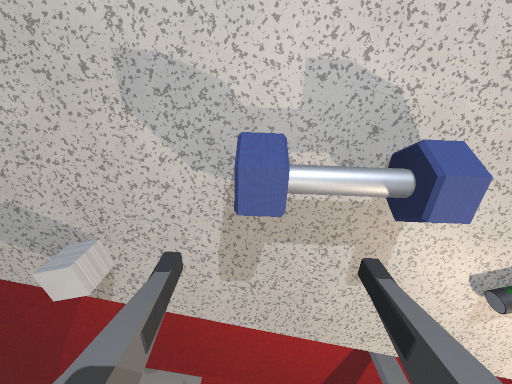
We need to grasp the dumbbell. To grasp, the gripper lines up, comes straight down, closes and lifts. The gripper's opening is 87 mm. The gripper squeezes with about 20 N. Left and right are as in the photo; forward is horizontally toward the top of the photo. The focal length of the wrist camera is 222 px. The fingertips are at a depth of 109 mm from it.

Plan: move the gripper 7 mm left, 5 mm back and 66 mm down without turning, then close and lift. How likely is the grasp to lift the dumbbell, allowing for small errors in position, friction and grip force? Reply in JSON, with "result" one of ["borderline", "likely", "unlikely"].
{"result": "unlikely"}
